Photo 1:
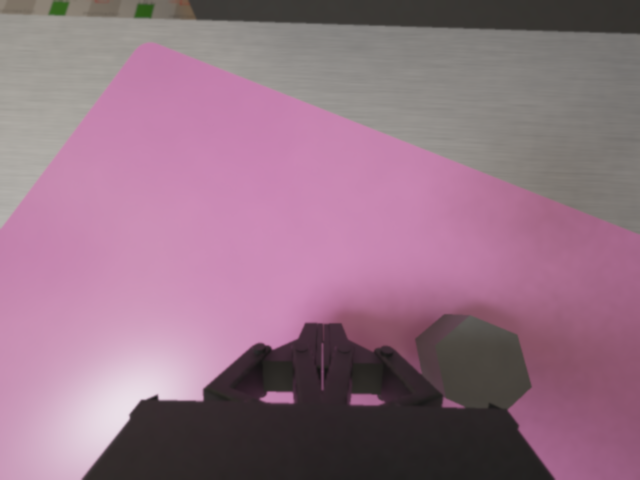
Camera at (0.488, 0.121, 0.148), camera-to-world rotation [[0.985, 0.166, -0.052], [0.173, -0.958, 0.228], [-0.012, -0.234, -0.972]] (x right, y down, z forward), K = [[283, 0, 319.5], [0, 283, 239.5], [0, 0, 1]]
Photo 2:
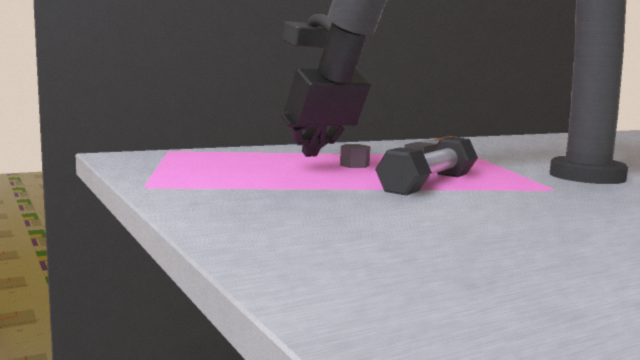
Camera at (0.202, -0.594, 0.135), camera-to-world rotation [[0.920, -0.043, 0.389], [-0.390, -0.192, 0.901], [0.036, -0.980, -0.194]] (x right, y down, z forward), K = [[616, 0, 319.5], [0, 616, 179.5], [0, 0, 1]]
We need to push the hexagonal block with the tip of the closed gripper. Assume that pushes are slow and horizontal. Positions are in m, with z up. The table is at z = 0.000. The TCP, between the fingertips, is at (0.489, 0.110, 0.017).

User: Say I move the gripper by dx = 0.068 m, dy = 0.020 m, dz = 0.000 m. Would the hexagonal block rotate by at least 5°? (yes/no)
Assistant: yes

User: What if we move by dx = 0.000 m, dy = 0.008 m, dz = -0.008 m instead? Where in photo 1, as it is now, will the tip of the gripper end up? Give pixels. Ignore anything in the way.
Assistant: (326, 316)

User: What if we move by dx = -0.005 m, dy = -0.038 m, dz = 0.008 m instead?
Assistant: (292, 437)

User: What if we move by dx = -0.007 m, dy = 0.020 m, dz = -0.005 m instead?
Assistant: (314, 288)
